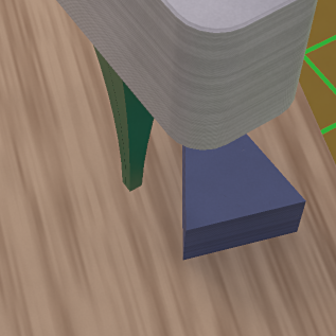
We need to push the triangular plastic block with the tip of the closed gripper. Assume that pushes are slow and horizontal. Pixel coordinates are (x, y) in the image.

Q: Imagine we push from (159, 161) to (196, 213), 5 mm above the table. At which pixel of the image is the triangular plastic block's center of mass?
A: (222, 177)

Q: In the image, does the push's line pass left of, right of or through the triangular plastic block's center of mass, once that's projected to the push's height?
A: Left of it

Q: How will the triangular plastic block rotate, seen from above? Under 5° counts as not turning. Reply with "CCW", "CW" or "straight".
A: CCW
